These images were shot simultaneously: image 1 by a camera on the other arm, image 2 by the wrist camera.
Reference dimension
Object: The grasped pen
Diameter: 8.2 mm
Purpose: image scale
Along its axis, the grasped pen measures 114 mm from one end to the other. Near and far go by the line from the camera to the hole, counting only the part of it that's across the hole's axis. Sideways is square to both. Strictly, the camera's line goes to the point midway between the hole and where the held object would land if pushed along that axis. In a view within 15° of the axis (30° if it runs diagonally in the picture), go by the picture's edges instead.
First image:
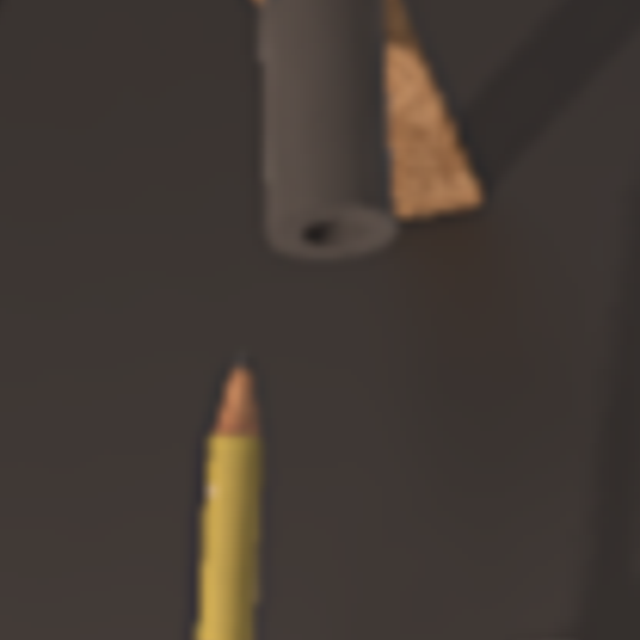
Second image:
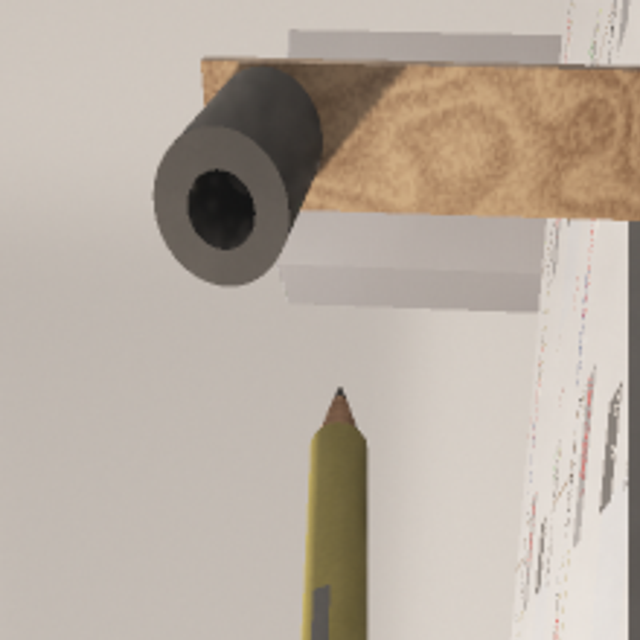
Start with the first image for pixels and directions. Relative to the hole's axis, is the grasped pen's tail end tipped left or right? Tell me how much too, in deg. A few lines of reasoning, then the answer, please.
Leading end at [244, 350]
30 mm back along its center line: [231, 536]
If it were straight, that would be at [255, 532]
The difference has a component of 24.7 px left
At about 6.24 px/mm, that's 24.7 / 6.24 = 4.0 mm
Its tail end leans asin(4.0 / 30) = 8° that way, so its leading end points right
Answer: 8° left
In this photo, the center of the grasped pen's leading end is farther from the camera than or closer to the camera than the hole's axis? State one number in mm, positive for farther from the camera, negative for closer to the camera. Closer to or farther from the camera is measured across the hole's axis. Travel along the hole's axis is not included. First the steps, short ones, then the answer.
The first image: leading end at [244, 350], hole at [332, 233]
The second image: leading end at [340, 389], hole at [221, 210]
Let g be the gap along the axis, d the offset away from the first image's camera, and s the offset to the right in the first image
s ≈ -14.9 mm
In the first image it looks 17.8 mm out along the axis: 0.92 g + 0.39 d + 0.01 s = 17.8
In the second image it looks 26.9 mm across the axis (right is positive): 0.91 d - 0.42 s = 26.9
Solving: g = 9.9 mm, d = 22.7 mm
Answer: 22.7
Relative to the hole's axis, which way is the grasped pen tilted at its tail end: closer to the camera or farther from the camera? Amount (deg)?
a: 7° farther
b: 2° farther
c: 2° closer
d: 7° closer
a
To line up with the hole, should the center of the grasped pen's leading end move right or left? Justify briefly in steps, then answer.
Leading end at [244, 350], hole at [332, 233]
Gap along the axis ≈ 9.8 mm
Pushed straight in, it lands at [241, 293]
Its miss has a component of 93.6 px left
Scale that way ≈ 6.3 px/mm
Offset = 93.6 / 6.3 = 14.9 mm
Answer: right
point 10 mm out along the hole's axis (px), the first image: [336, 294]
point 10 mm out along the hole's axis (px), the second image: [207, 232]
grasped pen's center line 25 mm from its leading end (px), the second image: [337, 494]
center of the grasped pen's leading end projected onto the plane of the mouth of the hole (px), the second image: [346, 363]
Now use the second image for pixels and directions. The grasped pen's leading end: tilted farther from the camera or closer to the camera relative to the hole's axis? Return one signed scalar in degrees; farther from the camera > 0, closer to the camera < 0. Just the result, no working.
-6
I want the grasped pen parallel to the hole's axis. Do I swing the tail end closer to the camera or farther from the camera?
closer
